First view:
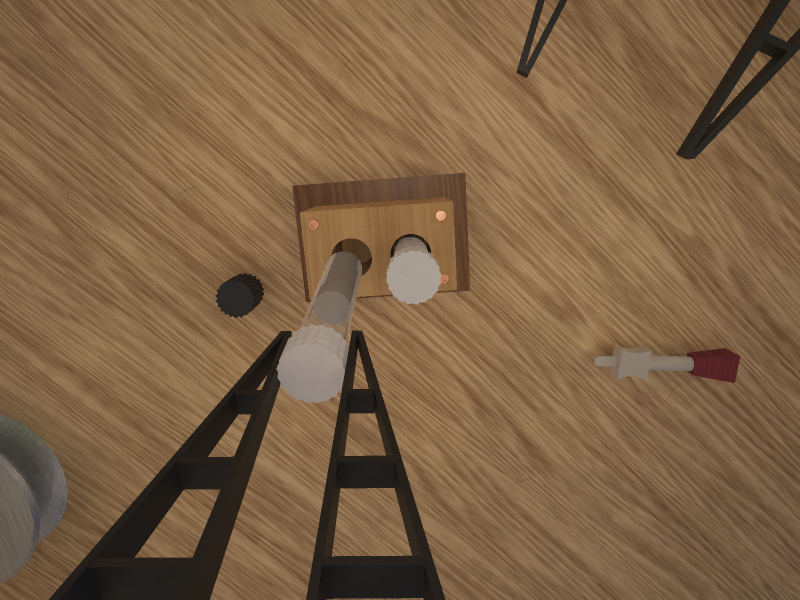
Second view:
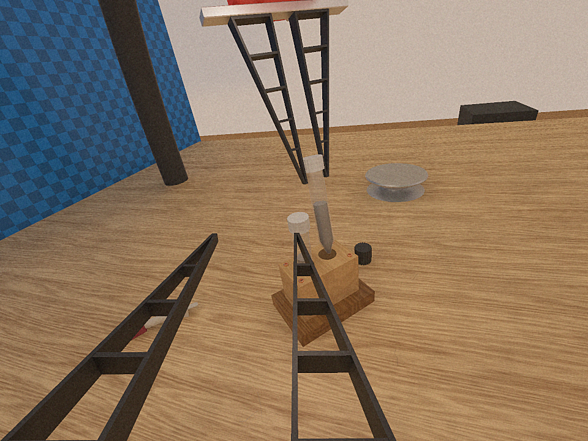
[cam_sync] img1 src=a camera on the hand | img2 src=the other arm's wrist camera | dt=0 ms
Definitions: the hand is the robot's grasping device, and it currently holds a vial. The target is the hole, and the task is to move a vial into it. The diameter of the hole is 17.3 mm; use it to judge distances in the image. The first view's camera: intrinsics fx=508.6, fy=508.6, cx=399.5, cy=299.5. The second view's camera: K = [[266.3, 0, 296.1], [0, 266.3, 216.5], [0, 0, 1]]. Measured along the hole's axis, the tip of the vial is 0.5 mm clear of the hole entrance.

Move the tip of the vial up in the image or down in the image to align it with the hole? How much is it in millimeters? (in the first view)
0.3 mm down

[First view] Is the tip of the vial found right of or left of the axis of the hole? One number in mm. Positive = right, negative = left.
-1.6

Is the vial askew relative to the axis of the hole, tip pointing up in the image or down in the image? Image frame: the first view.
Up

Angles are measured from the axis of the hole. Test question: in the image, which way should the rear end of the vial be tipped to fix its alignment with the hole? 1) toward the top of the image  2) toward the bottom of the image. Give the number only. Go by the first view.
1
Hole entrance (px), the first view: [351, 258]
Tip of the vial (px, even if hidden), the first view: [347, 257]
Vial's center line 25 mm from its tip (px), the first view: [340, 279]
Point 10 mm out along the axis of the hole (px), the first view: [349, 262]
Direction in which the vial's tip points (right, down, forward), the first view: [0.01, -0.41, 0.91]
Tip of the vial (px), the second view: [328, 252]
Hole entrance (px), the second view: [327, 253]
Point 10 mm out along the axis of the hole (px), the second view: [326, 245]
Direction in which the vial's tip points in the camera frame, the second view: [0.20, 0.92, 0.35]
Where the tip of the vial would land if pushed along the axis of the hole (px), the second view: [328, 253]
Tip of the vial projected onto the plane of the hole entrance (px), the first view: [347, 257]

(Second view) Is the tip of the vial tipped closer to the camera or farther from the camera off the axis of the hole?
Closer
